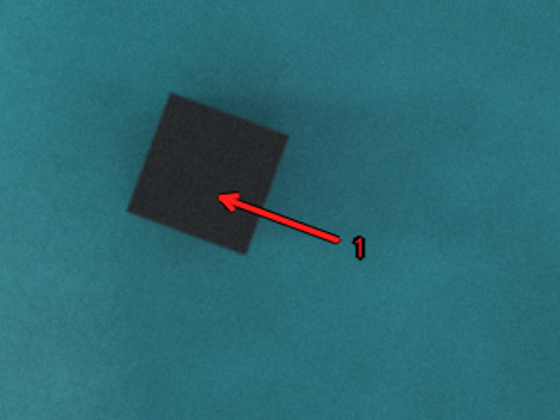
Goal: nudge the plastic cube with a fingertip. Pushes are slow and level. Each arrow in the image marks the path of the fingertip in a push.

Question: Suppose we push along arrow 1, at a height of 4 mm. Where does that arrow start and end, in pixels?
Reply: From (337, 240) to (221, 197)

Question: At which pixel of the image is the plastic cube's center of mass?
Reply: (208, 170)

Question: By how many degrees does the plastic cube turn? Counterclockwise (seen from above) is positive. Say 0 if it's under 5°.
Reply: -41
